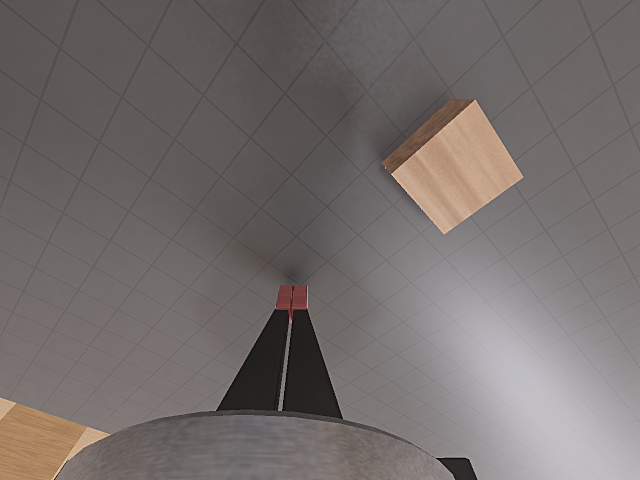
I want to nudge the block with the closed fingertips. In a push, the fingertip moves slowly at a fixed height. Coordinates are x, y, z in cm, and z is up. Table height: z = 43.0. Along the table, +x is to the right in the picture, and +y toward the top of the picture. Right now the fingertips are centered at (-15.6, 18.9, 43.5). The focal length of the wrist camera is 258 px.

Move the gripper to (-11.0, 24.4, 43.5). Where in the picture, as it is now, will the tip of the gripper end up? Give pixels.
(418, 172)

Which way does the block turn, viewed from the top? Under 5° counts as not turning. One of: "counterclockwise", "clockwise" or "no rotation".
clockwise
